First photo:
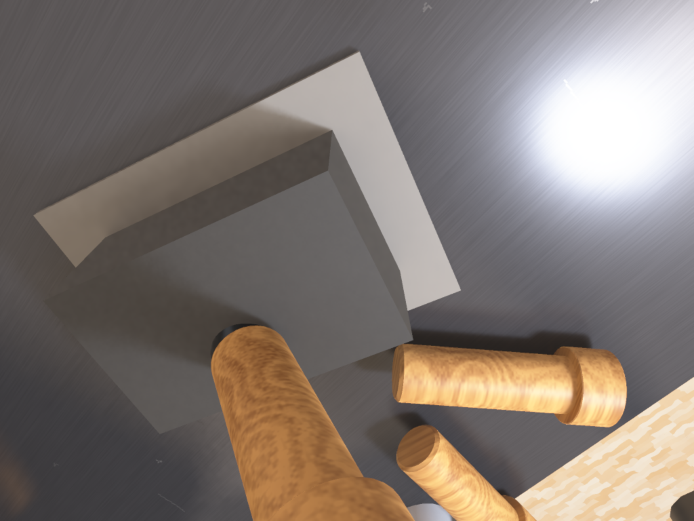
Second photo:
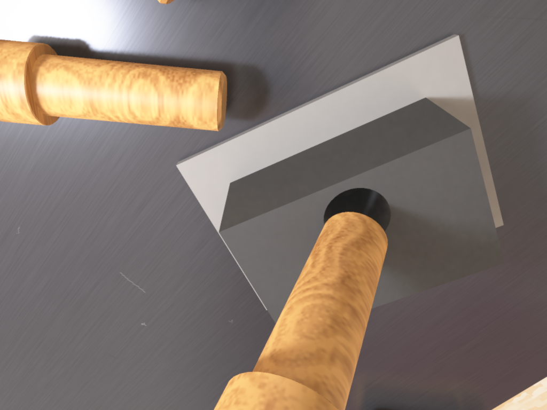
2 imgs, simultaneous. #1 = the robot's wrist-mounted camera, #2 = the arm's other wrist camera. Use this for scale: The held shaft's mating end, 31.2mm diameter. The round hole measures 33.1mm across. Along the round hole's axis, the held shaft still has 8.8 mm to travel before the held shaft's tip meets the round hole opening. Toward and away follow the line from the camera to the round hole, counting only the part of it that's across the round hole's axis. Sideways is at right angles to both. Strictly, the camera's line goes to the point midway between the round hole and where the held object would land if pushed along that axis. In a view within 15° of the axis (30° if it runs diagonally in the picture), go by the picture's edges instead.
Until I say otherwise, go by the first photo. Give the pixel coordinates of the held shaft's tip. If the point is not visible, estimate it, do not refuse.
(249, 358)

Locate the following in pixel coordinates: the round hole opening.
(249, 355)

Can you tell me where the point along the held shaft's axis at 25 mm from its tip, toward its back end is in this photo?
(264, 392)

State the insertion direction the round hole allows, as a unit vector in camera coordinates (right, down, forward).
[0.00, -0.47, 0.89]

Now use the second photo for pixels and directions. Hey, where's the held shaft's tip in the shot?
(355, 237)

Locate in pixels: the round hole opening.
(357, 218)

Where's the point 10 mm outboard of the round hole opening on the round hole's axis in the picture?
(360, 228)

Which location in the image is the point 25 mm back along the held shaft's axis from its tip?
(342, 270)

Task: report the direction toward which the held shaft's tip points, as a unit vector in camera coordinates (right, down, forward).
[0.37, -0.53, 0.76]

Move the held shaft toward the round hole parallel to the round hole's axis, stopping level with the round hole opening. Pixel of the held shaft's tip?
(351, 227)

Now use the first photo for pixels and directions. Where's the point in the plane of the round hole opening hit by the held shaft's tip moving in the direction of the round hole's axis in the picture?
(253, 345)

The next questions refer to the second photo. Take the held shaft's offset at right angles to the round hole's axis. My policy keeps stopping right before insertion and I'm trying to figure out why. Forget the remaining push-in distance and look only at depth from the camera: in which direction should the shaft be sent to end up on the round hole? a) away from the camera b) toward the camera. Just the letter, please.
b

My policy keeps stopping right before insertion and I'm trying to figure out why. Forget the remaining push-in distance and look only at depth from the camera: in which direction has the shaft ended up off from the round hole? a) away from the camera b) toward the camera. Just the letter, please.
a

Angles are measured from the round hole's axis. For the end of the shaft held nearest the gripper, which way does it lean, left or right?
left

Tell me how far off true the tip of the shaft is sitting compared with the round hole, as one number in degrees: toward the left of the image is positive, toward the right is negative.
-23°
